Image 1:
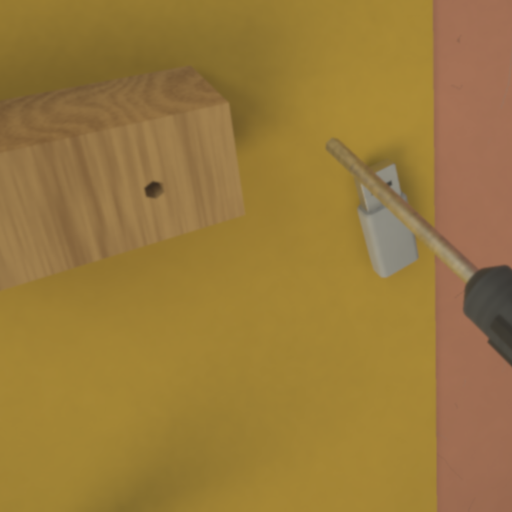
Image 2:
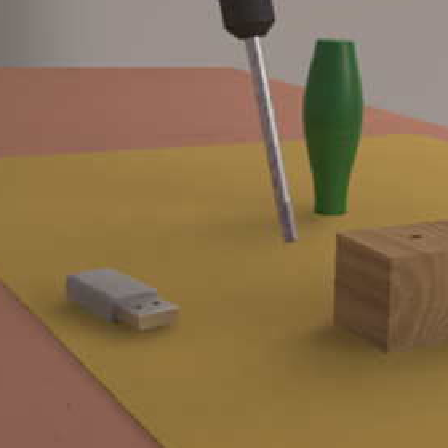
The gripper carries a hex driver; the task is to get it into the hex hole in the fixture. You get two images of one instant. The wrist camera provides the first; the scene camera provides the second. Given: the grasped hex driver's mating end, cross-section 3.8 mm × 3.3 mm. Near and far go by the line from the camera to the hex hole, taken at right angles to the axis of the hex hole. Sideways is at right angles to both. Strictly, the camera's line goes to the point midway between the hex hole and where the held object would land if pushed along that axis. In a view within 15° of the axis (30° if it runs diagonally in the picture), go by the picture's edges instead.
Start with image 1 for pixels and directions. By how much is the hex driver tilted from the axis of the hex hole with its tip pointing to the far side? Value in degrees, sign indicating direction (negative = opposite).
-14
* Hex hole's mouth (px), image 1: x=154, y=189
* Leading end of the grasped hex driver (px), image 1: x=331, y=143
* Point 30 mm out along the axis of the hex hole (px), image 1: x=201, y=265
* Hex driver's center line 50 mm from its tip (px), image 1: x=478, y=282
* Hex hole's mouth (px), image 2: x=415, y=236
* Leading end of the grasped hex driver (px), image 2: x=290, y=242
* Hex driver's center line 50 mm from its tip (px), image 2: x=252, y=36
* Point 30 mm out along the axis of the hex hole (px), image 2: x=421, y=125
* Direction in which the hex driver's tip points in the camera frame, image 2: [0.16, 0.97, 0.19]
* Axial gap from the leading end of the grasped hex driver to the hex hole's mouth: 2.9 mm
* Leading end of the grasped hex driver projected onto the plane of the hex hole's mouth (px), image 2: x=290, y=253
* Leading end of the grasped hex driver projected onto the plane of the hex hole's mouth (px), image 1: x=325, y=138
